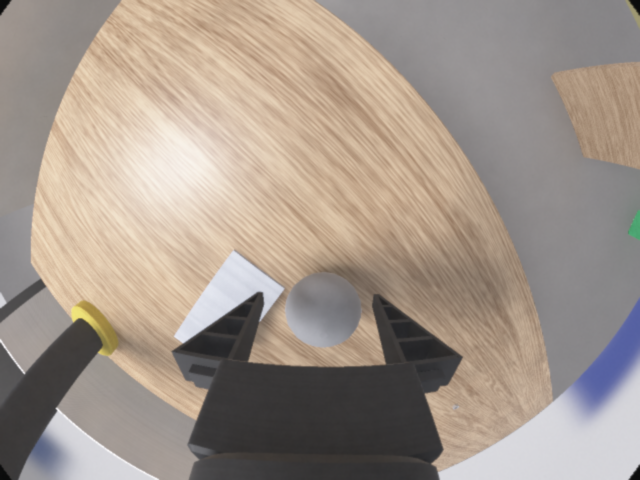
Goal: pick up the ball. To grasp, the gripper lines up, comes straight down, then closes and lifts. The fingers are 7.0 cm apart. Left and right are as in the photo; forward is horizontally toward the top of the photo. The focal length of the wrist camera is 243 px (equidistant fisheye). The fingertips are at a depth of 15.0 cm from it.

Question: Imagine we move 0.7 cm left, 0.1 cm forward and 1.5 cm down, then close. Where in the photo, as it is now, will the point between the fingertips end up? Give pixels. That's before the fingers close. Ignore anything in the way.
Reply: [307, 286]

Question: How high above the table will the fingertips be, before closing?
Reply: 3.2 cm

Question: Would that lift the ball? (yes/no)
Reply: no

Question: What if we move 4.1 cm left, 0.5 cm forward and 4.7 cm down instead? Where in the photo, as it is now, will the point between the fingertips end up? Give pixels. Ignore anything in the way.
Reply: [267, 260]

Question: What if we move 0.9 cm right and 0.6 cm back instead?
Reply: [332, 307]
